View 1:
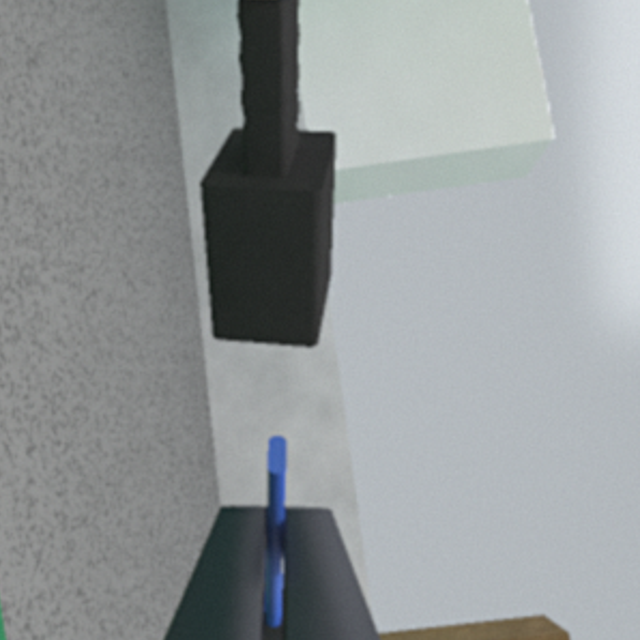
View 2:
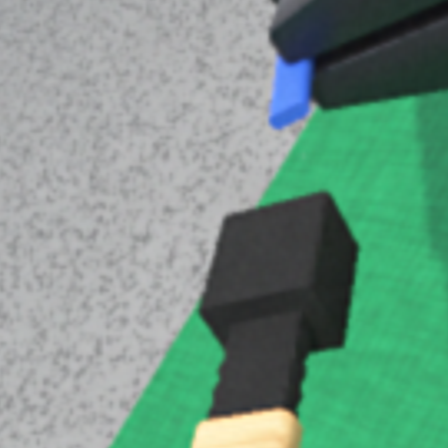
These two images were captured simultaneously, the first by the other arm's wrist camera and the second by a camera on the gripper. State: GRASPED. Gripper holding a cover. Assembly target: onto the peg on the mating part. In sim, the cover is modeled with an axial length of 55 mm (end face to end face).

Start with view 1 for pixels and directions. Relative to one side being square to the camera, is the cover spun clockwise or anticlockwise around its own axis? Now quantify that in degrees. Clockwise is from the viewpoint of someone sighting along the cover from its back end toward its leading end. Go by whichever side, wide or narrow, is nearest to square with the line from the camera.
Clockwise, 10°
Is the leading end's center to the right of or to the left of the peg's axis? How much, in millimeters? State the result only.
Left, 1 mm
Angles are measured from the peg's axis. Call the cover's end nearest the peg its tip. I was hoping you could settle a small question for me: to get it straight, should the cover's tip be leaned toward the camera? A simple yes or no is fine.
No
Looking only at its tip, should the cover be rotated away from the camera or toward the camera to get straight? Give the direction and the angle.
Away from the camera, 7°
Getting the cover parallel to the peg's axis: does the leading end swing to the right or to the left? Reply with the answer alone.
Left
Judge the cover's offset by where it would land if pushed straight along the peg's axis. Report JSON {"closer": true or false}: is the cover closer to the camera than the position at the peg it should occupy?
{"closer": true}
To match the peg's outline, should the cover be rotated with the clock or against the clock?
against
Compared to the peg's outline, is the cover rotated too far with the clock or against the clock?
with
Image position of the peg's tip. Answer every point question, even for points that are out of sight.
(277, 454)
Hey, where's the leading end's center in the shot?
(275, 305)
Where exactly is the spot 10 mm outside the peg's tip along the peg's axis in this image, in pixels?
(278, 400)
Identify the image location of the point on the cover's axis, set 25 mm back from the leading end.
(270, 40)
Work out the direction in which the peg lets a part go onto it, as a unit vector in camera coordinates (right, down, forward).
[-0.01, 0.73, 0.69]
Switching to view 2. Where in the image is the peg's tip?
(289, 116)
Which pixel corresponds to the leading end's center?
(291, 231)
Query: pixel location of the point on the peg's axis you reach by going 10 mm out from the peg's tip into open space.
(284, 158)
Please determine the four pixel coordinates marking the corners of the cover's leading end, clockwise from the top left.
(221, 214), (328, 187), (362, 248), (258, 271)
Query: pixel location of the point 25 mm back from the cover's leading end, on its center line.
(256, 397)
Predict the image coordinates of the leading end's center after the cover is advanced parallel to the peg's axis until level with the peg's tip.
(302, 113)
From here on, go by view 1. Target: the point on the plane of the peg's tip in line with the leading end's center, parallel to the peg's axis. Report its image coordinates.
(272, 465)
